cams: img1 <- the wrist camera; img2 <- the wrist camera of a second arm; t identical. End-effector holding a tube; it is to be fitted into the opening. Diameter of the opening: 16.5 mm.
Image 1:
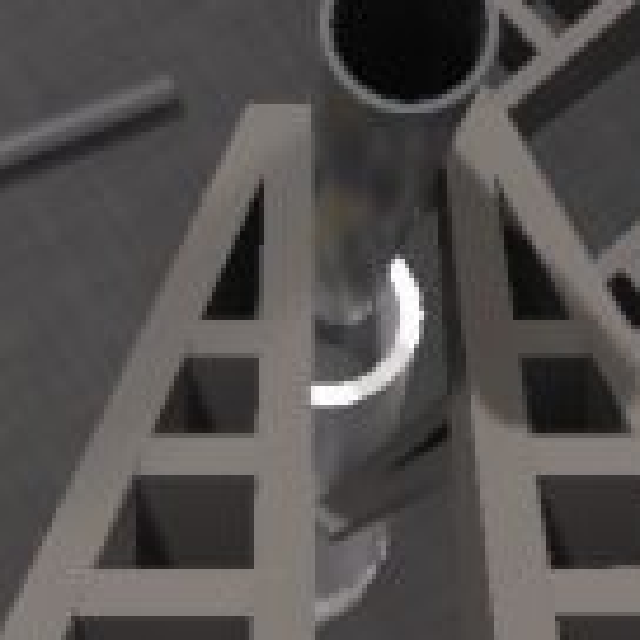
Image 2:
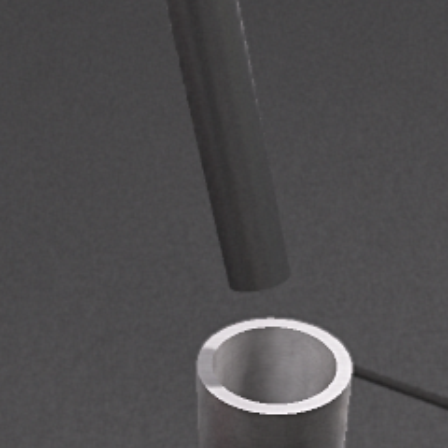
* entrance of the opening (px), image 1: (325, 312)
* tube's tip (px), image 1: (341, 286)
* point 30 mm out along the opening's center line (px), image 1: (343, 197)
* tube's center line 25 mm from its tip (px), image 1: (346, 266)
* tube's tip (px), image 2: (259, 279)
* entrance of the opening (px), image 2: (274, 363)
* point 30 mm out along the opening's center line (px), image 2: (282, 152)
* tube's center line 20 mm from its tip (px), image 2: (225, 117)
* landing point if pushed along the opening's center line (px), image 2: (257, 360)
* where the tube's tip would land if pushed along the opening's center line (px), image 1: (333, 331)
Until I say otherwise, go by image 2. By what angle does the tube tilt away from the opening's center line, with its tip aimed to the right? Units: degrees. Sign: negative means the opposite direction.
13
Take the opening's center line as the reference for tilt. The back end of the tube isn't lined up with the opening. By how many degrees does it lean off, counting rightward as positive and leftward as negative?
-13°
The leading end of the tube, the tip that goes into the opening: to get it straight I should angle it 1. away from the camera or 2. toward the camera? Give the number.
1
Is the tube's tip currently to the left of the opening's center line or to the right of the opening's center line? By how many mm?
2 mm left
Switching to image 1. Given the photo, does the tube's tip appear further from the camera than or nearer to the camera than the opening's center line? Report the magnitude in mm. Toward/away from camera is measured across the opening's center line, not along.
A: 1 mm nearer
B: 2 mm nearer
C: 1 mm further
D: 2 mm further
B
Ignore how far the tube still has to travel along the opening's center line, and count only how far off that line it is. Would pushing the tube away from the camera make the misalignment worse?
No
